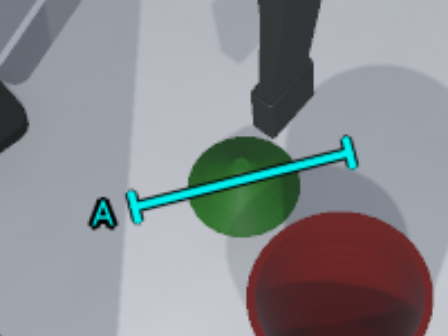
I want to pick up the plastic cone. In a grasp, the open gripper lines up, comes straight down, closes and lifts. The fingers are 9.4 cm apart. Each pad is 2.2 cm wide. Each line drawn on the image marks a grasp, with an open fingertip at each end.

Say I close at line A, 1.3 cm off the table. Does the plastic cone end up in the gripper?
No
